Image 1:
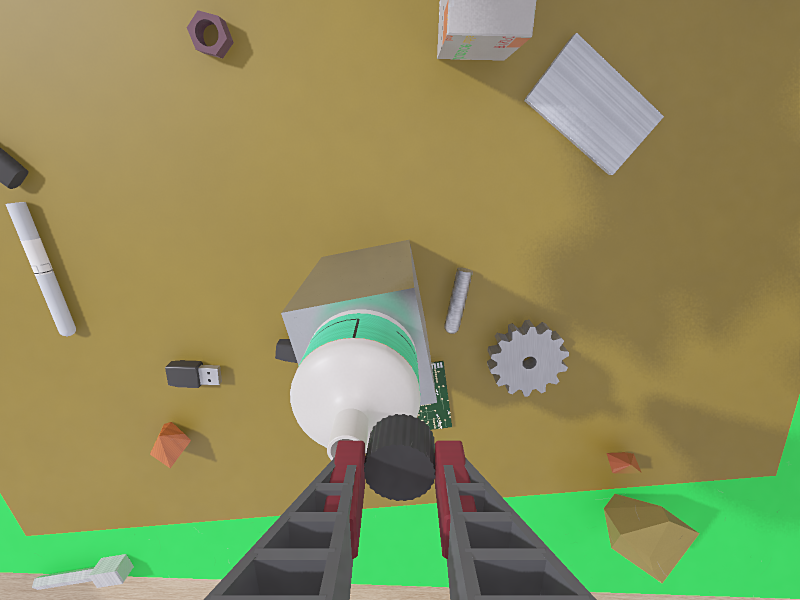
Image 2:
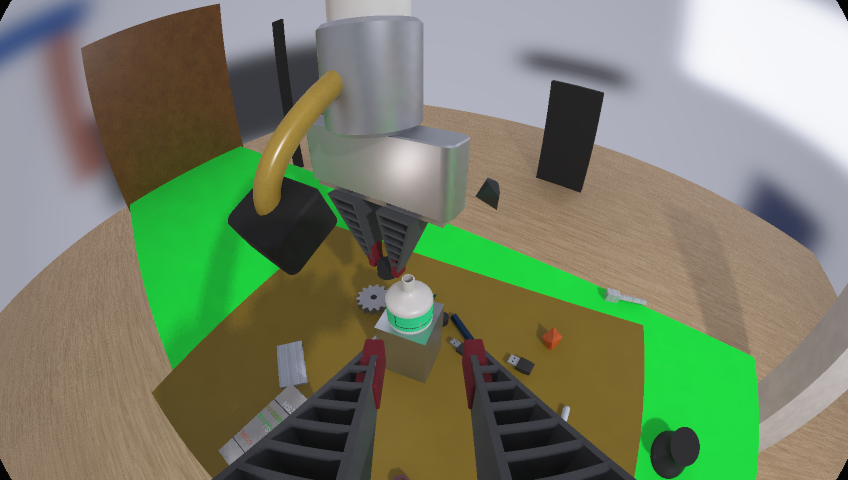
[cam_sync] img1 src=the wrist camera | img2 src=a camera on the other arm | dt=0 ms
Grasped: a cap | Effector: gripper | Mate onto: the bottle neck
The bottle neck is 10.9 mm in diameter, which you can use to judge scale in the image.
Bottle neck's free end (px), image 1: [346, 451]
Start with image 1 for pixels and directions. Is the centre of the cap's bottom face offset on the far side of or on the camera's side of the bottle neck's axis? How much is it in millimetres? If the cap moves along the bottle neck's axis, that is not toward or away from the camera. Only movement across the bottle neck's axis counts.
Camera's side, 9.0 mm
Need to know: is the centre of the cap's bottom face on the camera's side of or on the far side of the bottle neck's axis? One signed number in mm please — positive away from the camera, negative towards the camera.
-9.0
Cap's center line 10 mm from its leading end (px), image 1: [399, 469]
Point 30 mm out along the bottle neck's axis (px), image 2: [406, 251]
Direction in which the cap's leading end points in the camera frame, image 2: [-0.05, 0.77, 0.64]
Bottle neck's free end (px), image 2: [407, 278]
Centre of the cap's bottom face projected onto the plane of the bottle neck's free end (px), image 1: [401, 429]
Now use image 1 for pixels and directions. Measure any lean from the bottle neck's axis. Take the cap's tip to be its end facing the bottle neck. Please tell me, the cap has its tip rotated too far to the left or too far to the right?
Too far to the right.
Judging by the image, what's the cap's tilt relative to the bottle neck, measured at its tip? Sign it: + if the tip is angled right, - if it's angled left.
4°
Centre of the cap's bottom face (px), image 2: [387, 272]
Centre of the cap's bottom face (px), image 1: [401, 441]
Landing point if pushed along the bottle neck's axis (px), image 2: [388, 276]
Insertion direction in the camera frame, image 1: [0.00, -0.35, 0.94]
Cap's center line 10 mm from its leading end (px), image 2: [387, 264]
